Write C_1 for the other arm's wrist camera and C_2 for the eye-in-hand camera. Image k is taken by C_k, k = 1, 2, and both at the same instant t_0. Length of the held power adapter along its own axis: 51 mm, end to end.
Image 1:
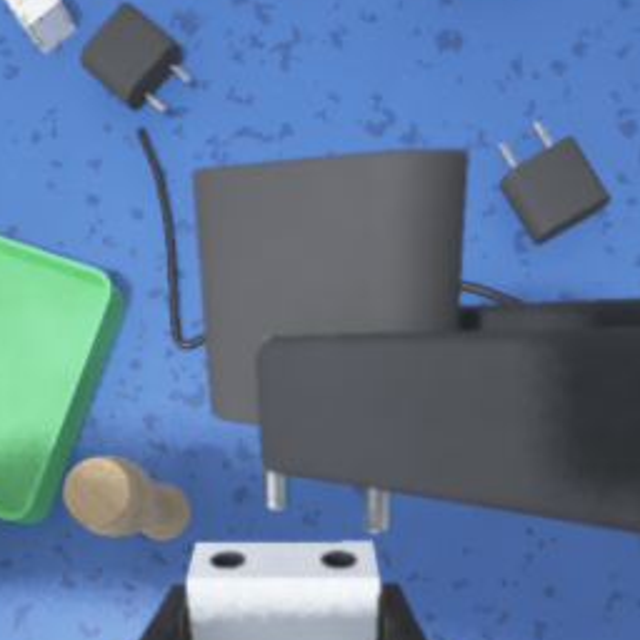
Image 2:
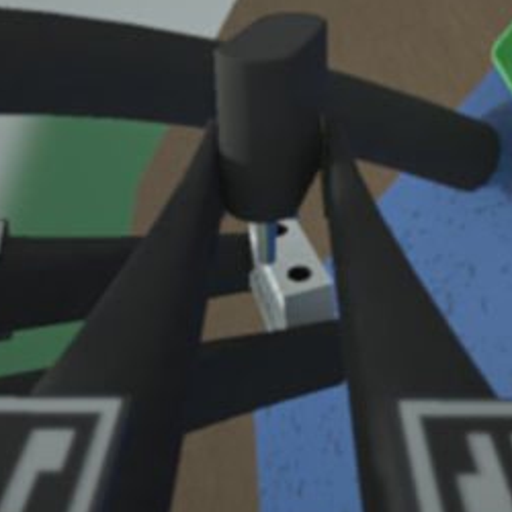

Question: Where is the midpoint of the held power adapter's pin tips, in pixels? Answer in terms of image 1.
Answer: (325, 516)
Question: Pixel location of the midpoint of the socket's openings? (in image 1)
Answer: (283, 559)
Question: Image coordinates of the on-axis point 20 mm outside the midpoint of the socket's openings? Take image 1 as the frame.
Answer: (281, 450)
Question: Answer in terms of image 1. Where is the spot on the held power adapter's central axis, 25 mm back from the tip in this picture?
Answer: (323, 359)
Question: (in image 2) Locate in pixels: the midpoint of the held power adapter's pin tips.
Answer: (279, 237)
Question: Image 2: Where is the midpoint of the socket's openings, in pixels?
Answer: (287, 250)
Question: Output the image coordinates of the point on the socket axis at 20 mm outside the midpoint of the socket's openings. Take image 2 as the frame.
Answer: (280, 184)
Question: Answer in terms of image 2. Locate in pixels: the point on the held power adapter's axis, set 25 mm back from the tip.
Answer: (277, 143)
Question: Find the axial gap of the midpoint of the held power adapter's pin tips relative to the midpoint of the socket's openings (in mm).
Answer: 10
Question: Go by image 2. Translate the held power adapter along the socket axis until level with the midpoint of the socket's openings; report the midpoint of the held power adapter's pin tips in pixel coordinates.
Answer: (283, 270)
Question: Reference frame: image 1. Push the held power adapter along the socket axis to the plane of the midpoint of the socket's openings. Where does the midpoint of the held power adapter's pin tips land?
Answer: (324, 569)
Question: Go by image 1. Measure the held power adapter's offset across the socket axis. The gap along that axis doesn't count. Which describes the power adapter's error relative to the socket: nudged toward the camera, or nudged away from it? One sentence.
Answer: It's nudged toward the camera.
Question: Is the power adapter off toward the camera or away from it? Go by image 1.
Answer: toward
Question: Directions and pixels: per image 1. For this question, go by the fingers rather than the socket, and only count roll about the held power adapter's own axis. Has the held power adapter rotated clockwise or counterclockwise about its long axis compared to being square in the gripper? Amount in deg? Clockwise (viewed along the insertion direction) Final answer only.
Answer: 17° clockwise
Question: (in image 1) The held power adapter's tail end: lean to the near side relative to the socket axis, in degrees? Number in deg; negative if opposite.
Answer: -5
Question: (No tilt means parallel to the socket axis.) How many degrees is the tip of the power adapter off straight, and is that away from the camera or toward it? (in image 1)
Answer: 5°, toward the camera
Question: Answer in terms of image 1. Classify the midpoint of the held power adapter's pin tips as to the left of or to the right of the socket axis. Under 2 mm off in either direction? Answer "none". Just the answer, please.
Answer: right
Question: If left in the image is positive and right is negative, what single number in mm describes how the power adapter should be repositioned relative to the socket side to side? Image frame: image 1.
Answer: +7 mm
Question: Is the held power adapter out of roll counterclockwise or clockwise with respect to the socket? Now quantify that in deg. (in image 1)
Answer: 34° clockwise
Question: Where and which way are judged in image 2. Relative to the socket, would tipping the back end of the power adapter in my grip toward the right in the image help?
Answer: No
